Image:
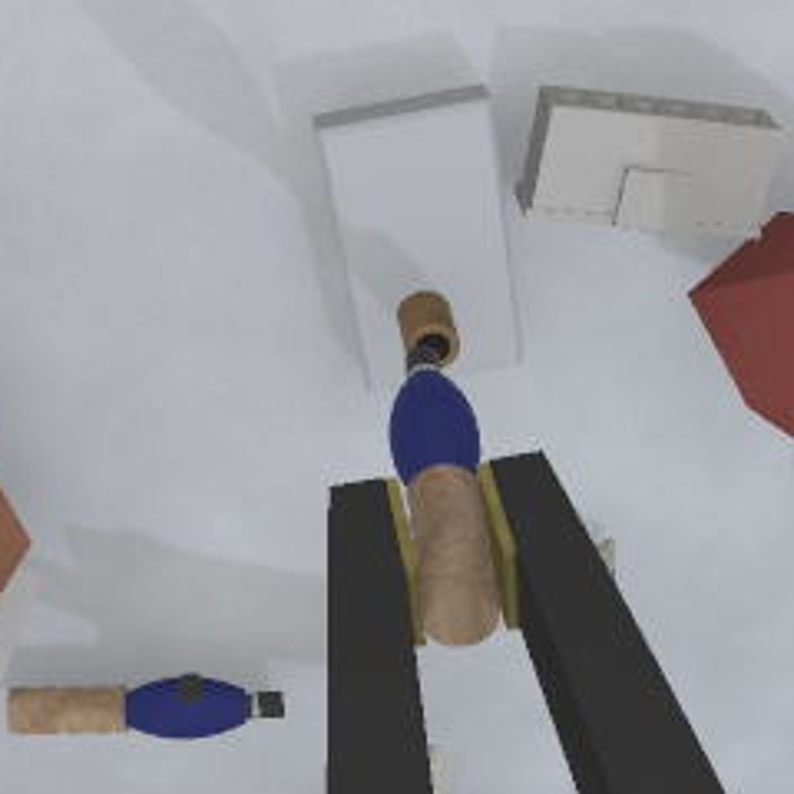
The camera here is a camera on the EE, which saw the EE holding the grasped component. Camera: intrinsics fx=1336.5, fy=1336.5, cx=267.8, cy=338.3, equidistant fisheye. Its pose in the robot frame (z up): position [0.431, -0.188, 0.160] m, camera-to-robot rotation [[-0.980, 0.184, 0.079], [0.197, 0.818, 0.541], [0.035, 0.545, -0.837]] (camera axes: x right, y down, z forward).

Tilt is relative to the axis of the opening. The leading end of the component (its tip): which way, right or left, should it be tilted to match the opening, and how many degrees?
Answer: Left, 2°
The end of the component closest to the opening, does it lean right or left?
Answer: It leans right.
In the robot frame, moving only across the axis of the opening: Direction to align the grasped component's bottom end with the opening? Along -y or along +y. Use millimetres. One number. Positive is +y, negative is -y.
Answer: -1.1
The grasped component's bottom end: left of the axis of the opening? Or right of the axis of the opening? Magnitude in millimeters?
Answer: left, 2.0 mm
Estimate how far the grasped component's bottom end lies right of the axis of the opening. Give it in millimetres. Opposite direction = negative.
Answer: -2.0
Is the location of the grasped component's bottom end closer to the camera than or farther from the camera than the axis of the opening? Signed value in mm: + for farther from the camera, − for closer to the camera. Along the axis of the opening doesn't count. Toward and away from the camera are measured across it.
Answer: 0.9
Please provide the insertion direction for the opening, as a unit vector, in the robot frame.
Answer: [0.00, 0.00, -1.00]
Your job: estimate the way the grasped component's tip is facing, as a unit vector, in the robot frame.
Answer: [-0.04, 0.00, -1.00]
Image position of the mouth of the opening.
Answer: (432, 347)
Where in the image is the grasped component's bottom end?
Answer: (421, 359)
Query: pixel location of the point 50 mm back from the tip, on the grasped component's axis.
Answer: (456, 583)
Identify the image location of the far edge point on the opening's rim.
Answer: (436, 362)
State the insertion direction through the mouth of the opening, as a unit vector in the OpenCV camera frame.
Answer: [-0.04, -0.55, 0.84]
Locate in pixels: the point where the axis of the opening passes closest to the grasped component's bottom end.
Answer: (433, 351)
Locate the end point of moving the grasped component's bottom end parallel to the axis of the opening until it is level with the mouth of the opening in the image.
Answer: (420, 355)
